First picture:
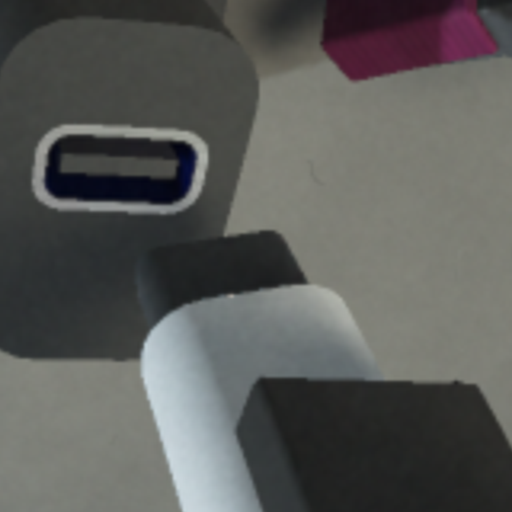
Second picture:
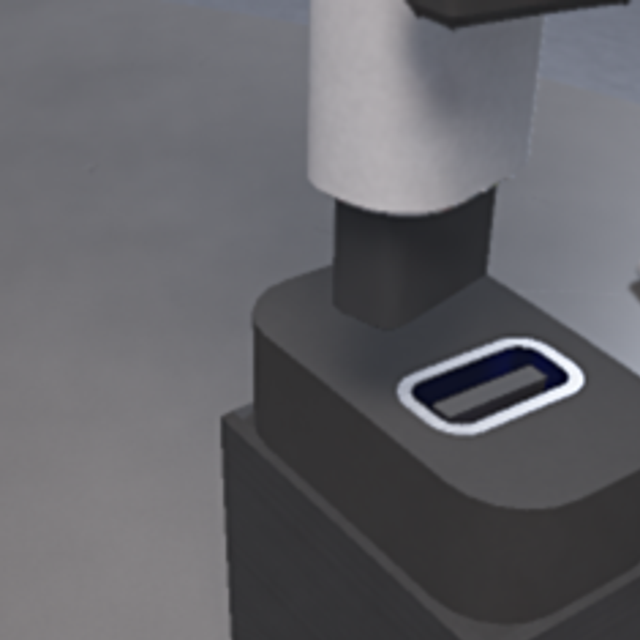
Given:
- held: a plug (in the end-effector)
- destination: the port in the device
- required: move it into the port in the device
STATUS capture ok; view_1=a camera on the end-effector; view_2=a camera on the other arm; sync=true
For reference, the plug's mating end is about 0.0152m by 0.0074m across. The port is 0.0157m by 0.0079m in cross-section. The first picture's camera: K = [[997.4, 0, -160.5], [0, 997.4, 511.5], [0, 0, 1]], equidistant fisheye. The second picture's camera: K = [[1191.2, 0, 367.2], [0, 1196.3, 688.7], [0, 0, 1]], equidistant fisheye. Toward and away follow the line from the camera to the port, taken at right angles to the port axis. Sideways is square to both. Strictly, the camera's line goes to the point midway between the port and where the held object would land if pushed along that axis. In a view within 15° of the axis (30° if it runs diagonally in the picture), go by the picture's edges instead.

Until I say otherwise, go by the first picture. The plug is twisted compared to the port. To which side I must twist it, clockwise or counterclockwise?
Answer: Clockwise
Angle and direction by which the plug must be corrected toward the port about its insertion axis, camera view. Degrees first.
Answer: 14° clockwise
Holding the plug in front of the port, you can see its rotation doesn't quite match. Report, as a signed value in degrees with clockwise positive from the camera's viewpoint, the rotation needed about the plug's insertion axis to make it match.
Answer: +14 degrees
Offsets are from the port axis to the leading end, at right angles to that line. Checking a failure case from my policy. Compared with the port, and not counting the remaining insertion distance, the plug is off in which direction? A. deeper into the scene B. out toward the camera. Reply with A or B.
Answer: A
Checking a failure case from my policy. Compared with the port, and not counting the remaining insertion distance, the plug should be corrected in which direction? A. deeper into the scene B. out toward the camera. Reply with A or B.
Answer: B
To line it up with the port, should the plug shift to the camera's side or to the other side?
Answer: the camera's side
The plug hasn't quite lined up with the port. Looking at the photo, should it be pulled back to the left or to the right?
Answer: It should be pulled back to the left.
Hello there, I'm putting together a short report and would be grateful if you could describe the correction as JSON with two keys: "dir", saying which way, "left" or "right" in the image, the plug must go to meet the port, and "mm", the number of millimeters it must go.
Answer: {"dir": "left", "mm": 4.4}
